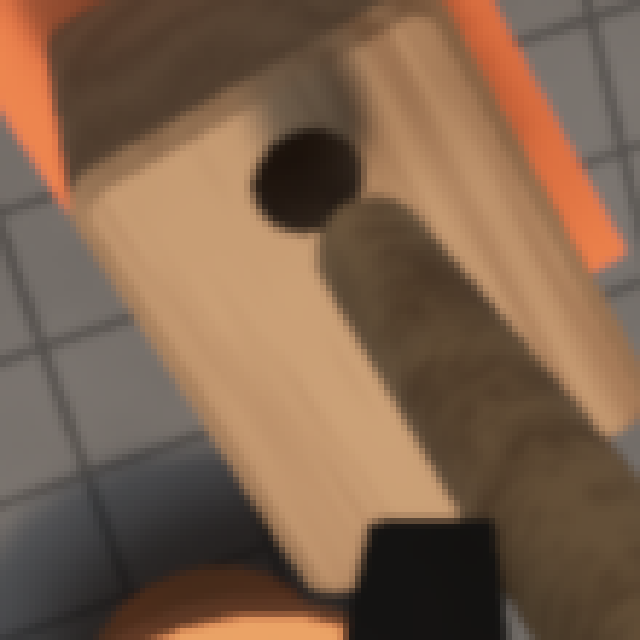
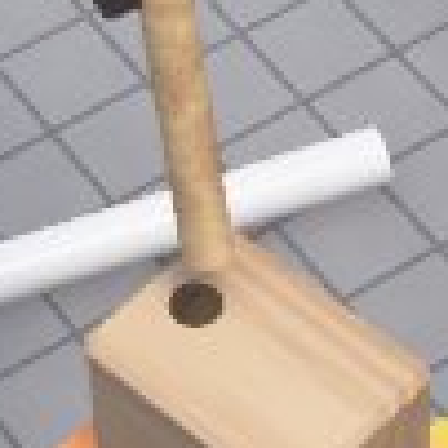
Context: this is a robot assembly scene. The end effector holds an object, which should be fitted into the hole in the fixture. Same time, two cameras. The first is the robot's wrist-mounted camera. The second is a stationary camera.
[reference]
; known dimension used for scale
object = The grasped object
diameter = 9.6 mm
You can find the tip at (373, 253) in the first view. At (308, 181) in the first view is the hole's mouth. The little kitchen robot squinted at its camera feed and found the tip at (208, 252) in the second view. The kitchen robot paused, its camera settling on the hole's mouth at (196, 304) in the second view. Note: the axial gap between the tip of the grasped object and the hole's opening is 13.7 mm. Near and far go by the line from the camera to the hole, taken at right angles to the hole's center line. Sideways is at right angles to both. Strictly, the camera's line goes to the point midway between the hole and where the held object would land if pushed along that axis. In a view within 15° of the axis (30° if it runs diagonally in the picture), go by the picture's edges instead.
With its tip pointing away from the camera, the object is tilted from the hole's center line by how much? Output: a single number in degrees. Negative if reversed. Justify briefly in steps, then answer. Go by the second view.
If it were straight, the object would be seen about 39° from end-on
It's seen about 51° from end-on
Its back end leans 51 - 39 = 12° away from the camera, so its tip points toward the camera
=> -12
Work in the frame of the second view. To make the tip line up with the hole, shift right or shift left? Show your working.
Tip at (208, 252), hole at (196, 304)
Gap along the axis ≈ 13.7 mm
Pushed straight in, it lands at (211, 300)
Its miss has a component of 15.8 px right
Scale that way ≈ 5.6 px/mm
Offset = 15.8 / 5.6 = 2.8 mm
=> left
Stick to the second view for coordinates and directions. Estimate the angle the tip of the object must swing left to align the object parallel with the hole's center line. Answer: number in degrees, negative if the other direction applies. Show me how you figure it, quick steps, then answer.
Tip at (208, 252)
50 mm back along its center line: (169, 23)
If it were straight, that would be at (195, 61)
The difference has a component of 24.0 px left
At about 5.94 px/mm, that's 24.0 / 5.94 = 4.0 mm
Its back end leans asin(4.0 / 50) = 5° that way, so its tip points right
=> 5
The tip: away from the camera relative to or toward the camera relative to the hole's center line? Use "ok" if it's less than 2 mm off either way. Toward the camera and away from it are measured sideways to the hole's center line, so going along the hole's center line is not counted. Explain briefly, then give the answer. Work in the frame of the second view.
The second view: tip at (208, 252), hole at (196, 304)
The first view: tip at (373, 253), hole at (308, 181)
Let g be the gap along the axis, d the offset away from the second view's camera, and s the offset to the right in the second view
s ≈ 2.8 mm
In the second view it looks 9.0 mm out along the axis: 0.62 g + 0.79 d = 9.0
In the first view it looks 7.5 mm out along the axis: 0.47 g - 0.71 d + 0.52 s = 7.5
Solving: g = 13.8 mm, d = 0.6 mm
=> ok
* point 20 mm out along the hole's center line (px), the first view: (354, 291)
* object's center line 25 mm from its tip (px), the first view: (440, 347)
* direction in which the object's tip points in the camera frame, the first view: [-0.18, -0.06, 0.98]
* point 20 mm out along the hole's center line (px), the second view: (190, 233)
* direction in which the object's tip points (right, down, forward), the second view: [0.14, 0.85, 0.51]
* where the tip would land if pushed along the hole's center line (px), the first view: (340, 180)
